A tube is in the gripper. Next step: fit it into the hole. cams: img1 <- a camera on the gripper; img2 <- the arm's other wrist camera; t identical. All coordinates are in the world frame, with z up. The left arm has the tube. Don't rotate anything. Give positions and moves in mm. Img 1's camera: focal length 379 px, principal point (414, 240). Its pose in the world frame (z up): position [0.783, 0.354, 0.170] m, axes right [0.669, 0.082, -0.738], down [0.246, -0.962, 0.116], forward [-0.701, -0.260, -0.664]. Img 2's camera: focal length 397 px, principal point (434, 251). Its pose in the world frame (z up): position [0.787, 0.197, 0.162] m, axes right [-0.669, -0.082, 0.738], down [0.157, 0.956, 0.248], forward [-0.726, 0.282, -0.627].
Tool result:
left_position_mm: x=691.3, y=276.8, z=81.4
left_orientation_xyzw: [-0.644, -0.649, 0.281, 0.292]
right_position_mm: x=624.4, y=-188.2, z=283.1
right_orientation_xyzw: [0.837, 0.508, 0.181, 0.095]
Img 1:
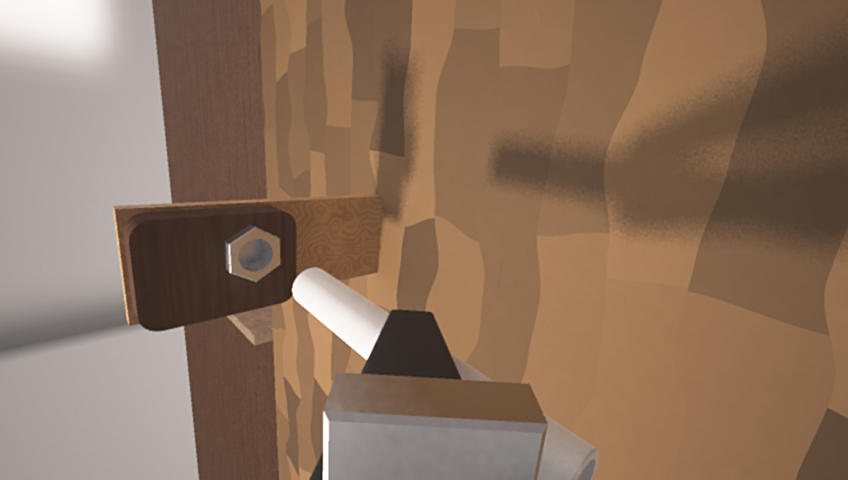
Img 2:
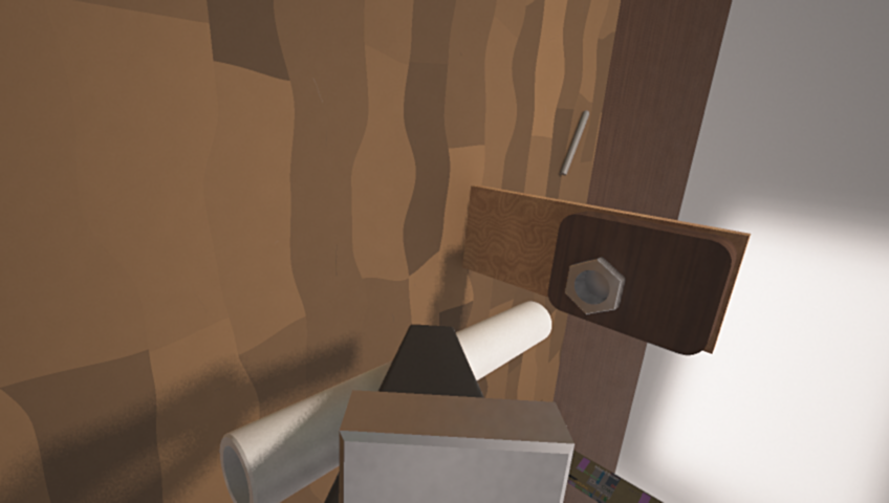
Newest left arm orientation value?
[-0.644, -0.649, 0.281, 0.292]
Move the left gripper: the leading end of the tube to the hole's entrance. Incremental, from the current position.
x=-66.3, y=-2.6, z=2.5
